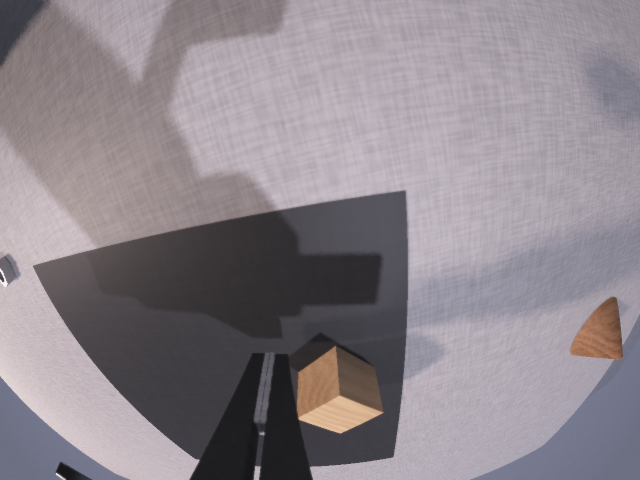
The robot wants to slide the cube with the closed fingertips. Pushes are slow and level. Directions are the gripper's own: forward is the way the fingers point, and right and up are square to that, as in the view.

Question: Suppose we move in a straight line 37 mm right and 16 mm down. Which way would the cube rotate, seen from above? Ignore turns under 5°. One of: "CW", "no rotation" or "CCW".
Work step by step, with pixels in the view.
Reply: The push goes from (271, 360) to (353, 380).
In the view, it goes mostly right.
The center of mass is at (338, 392).
The push's line passes above the center of mass.
Pushing right, above the center of mass, turns it clockwise.
Answer: CW
